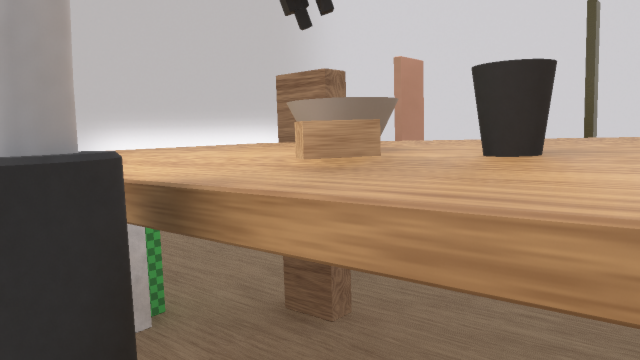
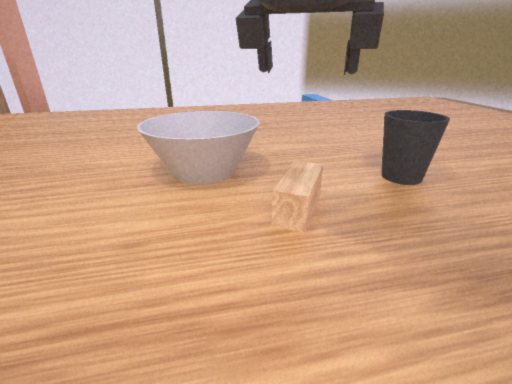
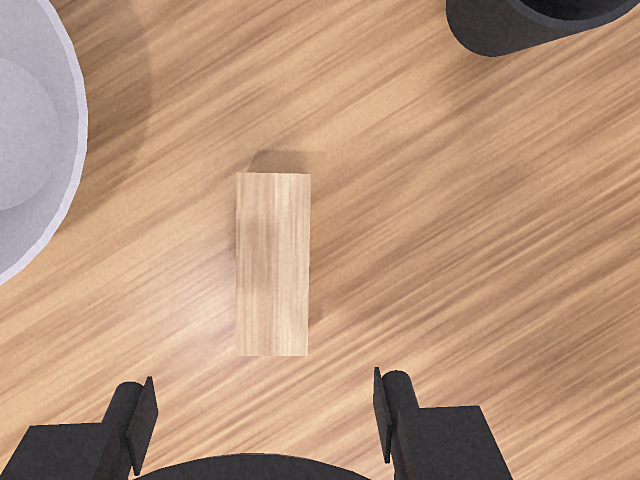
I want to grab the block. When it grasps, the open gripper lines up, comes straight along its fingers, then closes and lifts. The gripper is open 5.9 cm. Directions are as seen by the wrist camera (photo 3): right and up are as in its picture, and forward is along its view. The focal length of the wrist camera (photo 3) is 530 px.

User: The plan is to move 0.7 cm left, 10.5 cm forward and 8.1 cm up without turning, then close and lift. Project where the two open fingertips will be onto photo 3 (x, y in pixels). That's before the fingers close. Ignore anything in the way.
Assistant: (211, 156) and (336, 153)

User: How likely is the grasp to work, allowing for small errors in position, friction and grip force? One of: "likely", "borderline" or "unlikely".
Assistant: borderline
